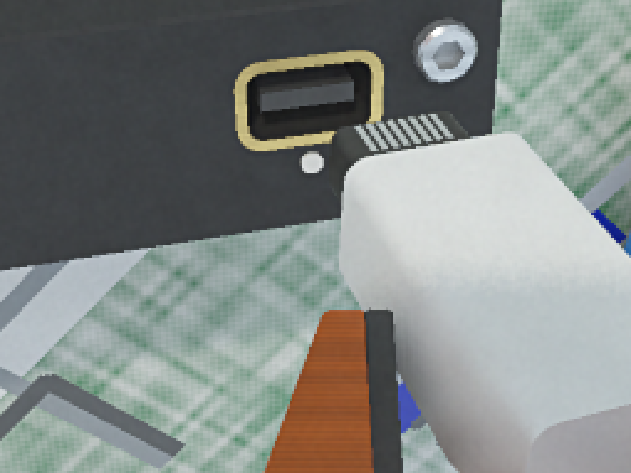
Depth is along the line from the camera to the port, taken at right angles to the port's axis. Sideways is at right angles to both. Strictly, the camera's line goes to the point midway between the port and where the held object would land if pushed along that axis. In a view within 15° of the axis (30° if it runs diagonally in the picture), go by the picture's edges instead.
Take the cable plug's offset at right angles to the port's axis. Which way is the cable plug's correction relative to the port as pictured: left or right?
Left
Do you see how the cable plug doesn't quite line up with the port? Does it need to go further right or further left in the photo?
It needs to go further left.
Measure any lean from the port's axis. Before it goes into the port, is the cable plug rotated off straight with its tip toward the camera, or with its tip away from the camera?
It's rotated with its tip toward the camera.
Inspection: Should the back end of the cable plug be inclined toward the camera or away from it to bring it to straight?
The back end should be inclined 6.2° toward the camera.
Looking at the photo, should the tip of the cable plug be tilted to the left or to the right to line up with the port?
To the right.
